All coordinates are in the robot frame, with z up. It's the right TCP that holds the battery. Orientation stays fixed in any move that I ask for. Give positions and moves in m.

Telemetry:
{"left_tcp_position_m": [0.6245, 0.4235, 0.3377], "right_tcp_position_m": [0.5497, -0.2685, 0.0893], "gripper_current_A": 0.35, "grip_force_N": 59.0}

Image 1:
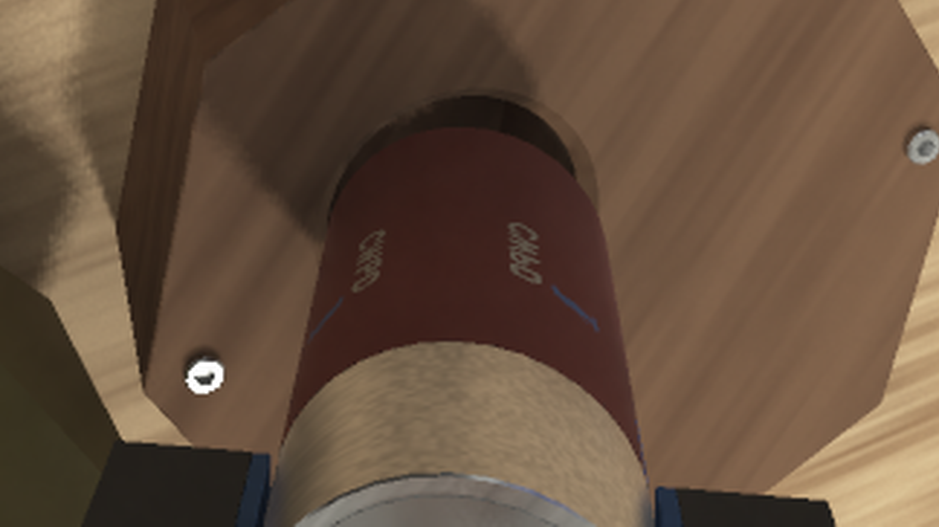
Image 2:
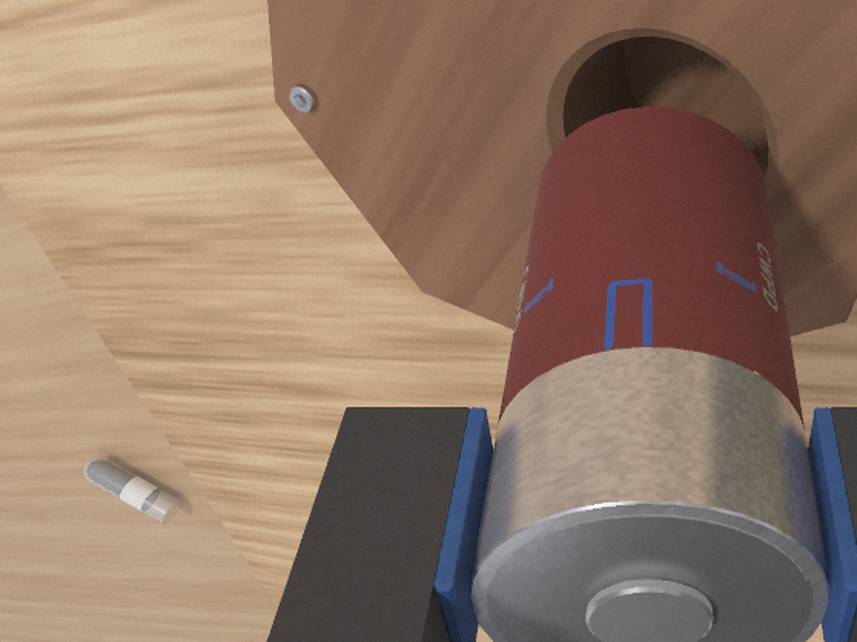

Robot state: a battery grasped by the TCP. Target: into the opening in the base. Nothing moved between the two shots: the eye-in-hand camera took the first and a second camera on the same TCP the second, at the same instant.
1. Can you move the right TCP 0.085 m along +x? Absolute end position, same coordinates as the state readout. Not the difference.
[0.6347, -0.2685, 0.0893]
